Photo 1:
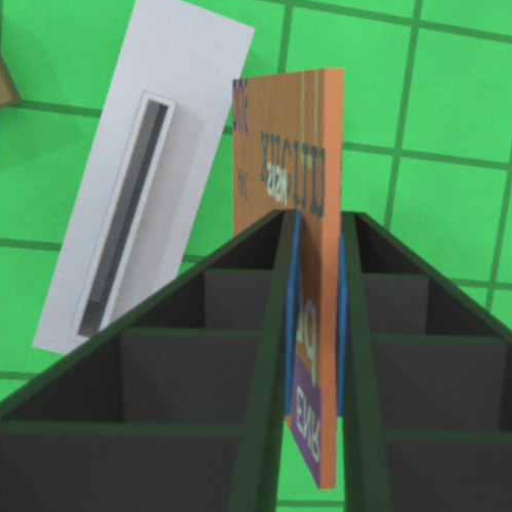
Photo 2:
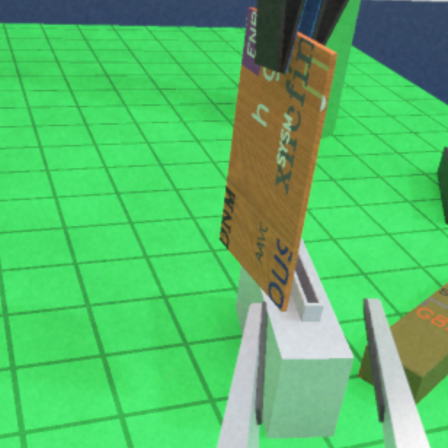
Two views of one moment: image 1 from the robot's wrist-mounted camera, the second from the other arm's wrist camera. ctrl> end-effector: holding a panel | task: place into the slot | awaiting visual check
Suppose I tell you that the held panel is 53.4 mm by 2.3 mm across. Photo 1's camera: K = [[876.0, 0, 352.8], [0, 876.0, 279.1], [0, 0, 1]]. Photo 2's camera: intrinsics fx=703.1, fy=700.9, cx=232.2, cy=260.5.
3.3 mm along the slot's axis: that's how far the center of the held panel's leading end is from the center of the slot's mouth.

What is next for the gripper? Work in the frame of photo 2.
Turn the panel 18 deg clockwise, as seen from its tail end. Shift the panel 18.2 mm to the right and 18.5 mm further from the camera. Then push it straight in.
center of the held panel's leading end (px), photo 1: (237, 200)
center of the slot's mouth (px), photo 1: (122, 222)
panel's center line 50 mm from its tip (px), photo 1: (273, 234)
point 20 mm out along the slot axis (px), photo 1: (123, 236)
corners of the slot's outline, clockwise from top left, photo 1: (149, 99), (168, 106), (96, 340), (77, 335)
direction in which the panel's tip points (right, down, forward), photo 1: [-0.25, -0.20, 0.95]
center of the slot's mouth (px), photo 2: (297, 263)
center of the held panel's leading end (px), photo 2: (250, 273)
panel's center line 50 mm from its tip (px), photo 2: (269, 156)
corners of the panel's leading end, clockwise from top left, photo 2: (219, 240), (223, 239), (286, 311), (281, 312)
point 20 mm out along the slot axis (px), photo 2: (305, 221)
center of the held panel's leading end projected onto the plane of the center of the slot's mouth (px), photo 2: (249, 280)
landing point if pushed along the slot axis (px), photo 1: (235, 198)
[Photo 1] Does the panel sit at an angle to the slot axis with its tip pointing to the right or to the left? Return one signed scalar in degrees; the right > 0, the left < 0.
1
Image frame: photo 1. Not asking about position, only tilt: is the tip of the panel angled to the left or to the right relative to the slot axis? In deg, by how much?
right, 1 deg
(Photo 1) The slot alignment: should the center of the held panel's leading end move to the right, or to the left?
left
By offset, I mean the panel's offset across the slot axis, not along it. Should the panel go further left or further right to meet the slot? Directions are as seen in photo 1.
left
